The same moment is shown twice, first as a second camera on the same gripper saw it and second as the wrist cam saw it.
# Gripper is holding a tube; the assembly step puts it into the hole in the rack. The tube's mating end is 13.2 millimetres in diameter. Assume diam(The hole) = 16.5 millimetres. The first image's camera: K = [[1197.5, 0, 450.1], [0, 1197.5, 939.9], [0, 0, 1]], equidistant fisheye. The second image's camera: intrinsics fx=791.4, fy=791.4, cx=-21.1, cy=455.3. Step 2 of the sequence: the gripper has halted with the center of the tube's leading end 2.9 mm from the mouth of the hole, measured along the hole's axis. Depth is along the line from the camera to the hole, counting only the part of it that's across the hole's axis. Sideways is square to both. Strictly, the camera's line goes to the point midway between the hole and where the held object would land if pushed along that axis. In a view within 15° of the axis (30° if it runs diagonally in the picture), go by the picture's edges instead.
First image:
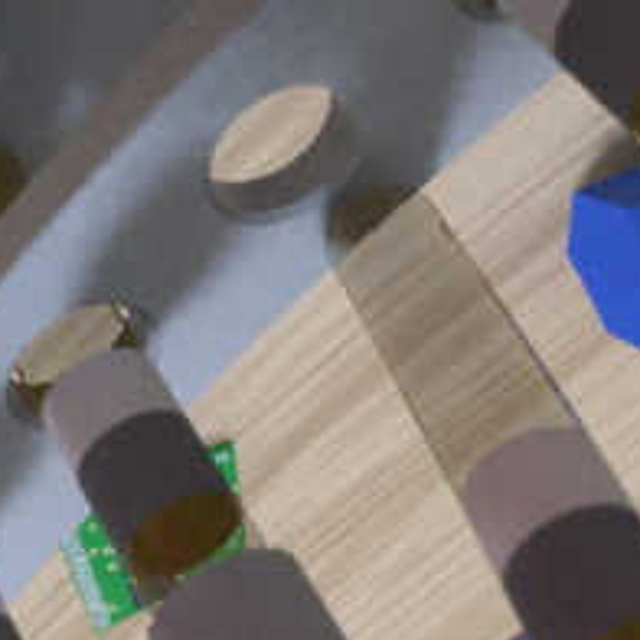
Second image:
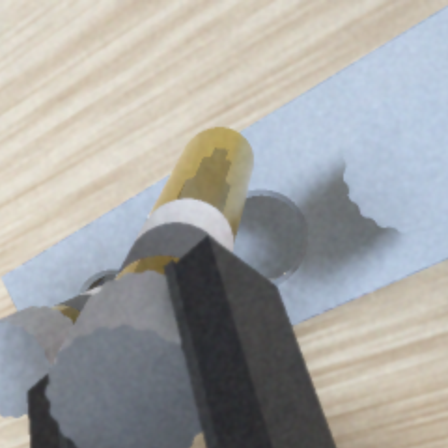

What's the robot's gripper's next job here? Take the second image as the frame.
Swing the tube's tail end 10.1° to the left and 12.3° toward the top of the picture, pivoting on its tip. Move the tube 8 mm to the right and 14 mm toward the bottom of the picture. Then slide it straight in.
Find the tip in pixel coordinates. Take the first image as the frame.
(380, 230)
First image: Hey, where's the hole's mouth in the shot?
(289, 156)
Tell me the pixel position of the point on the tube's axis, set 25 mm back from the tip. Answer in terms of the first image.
(459, 359)
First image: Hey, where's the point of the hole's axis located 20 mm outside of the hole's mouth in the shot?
(387, 274)
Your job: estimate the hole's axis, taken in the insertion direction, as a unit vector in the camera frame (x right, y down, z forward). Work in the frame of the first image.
[-0.51, -0.85, 0.14]
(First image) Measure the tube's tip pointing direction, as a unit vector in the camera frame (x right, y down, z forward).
[-0.34, -0.87, 0.36]
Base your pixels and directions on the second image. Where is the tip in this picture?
(216, 163)
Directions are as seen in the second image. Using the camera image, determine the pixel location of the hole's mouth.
(255, 241)
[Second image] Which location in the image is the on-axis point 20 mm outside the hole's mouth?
(228, 255)
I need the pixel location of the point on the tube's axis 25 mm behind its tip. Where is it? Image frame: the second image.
(200, 205)
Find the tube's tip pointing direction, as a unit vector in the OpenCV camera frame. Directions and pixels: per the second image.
[0.33, -0.55, 0.76]
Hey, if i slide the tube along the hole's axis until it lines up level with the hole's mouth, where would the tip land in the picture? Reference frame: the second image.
(220, 162)
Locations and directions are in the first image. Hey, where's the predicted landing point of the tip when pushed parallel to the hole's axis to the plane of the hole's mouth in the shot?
(367, 215)
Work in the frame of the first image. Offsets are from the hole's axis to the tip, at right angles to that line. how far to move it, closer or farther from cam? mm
closer, 16 mm
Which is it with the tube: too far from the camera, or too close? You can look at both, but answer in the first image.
Too far from the camera, 16 mm.
